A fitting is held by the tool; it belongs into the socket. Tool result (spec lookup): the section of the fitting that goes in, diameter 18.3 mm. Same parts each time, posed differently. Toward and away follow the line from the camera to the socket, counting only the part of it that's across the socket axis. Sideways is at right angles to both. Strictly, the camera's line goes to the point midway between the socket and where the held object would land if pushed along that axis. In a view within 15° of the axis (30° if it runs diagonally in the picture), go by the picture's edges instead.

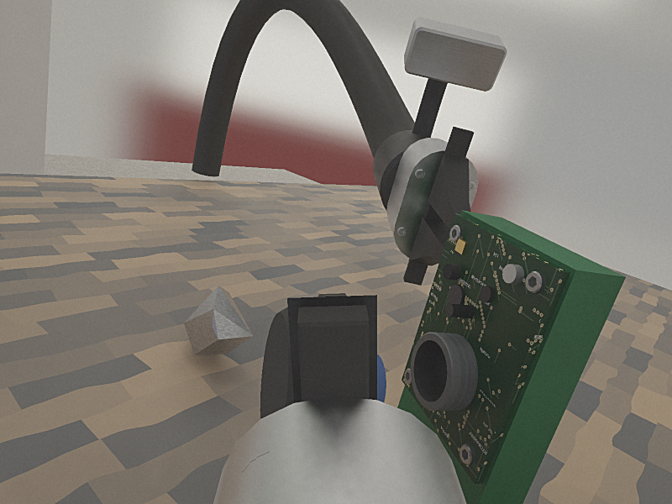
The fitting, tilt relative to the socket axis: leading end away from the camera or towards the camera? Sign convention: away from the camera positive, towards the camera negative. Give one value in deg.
-4

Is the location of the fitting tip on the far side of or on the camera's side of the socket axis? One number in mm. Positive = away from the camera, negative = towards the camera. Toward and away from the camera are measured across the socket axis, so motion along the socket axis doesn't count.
-4

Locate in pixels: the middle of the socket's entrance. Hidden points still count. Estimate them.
(429, 370)

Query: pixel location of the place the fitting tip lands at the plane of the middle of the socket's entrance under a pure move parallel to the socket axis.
(436, 385)

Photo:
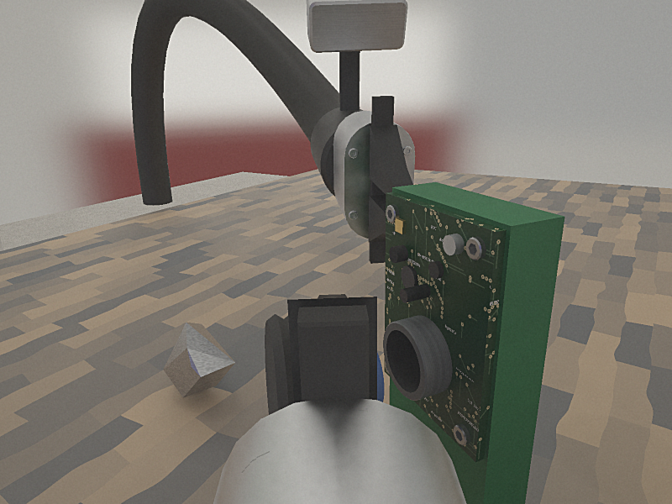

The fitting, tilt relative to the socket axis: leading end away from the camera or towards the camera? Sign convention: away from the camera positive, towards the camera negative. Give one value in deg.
-7

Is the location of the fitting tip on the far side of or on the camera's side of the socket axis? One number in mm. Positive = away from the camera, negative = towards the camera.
-2

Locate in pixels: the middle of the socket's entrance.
(402, 361)

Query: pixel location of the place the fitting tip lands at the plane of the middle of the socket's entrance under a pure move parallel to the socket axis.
(408, 366)

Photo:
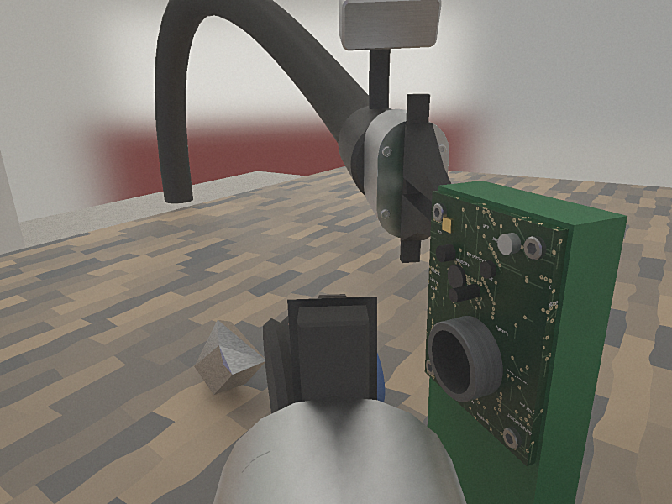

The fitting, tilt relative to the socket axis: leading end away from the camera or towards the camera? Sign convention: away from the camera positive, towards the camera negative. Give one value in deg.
-7

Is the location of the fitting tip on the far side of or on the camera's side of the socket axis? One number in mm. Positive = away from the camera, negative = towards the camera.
3

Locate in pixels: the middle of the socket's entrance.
(450, 361)

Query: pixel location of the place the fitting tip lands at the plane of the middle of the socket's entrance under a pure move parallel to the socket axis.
(442, 355)

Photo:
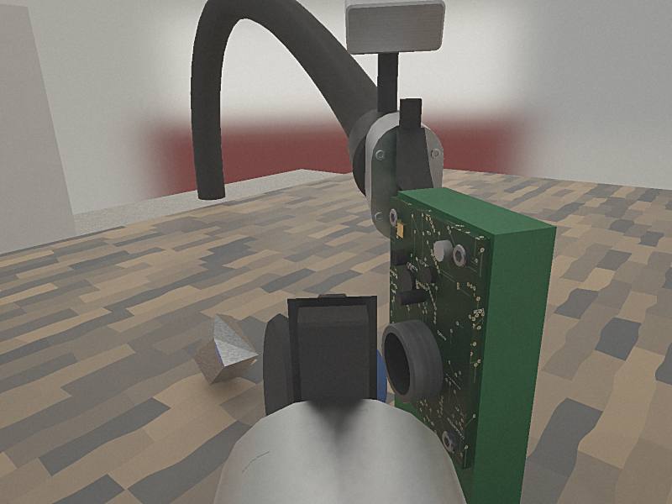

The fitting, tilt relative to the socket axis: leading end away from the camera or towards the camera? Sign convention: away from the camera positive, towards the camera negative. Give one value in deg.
3

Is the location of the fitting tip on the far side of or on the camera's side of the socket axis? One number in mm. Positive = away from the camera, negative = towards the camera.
-5

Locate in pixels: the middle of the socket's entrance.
(396, 363)

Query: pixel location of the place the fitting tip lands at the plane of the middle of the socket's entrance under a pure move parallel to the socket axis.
(403, 371)

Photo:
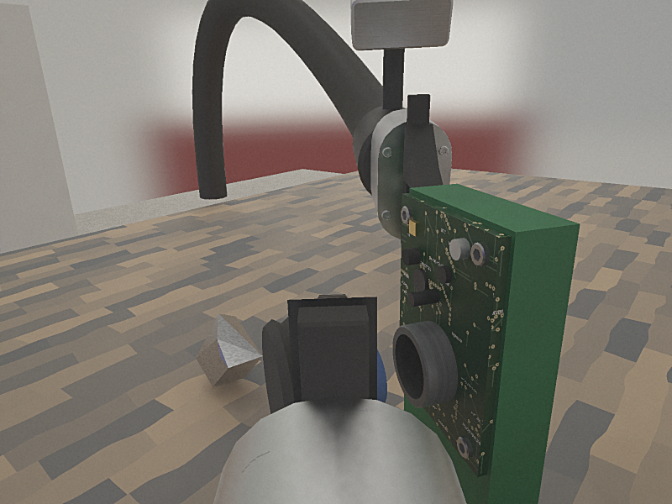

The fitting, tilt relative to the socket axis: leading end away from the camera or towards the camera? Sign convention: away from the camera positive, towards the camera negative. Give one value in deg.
0

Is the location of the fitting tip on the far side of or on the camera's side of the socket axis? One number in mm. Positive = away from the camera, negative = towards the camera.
0

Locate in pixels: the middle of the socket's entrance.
(408, 366)

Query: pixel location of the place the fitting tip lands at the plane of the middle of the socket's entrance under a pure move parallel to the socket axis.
(408, 366)

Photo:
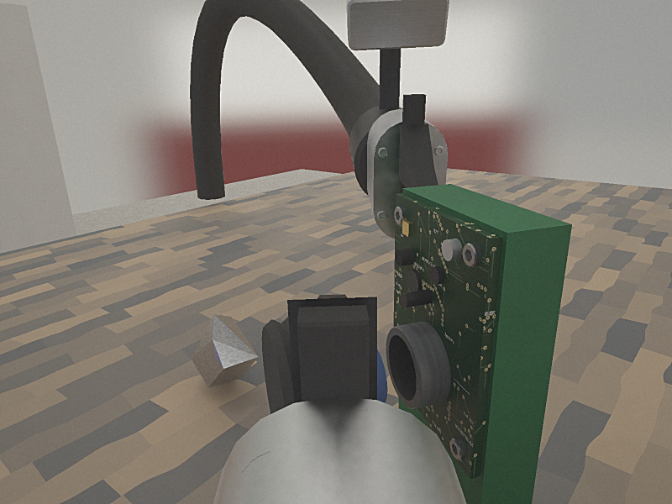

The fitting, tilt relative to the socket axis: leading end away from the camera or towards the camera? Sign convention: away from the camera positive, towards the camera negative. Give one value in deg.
0

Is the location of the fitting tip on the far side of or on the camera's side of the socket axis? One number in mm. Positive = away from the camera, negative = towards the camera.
0

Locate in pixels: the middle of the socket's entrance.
(401, 367)

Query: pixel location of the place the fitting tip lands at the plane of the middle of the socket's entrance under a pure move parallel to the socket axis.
(401, 367)

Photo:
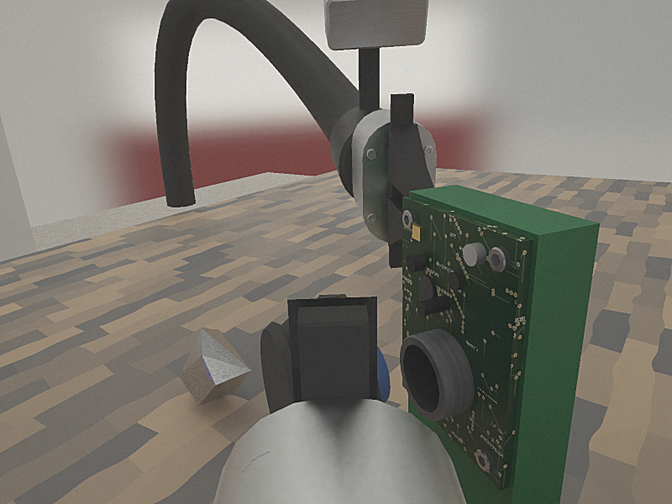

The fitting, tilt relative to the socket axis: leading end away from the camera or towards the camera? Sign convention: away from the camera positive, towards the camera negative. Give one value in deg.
1

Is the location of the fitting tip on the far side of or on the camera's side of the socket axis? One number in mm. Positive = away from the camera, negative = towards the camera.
7

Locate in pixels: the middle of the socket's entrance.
(420, 378)

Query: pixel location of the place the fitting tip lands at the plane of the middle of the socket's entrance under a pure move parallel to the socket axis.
(404, 363)

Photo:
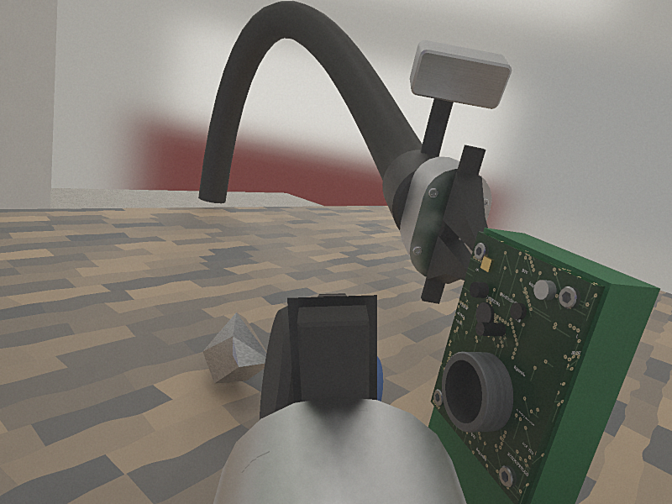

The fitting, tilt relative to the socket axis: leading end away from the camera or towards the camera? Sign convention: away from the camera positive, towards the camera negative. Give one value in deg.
-6

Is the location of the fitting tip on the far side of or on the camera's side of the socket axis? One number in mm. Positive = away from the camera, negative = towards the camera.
-1

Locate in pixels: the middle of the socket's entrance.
(462, 391)

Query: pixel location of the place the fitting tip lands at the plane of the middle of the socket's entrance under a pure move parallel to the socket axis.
(463, 385)
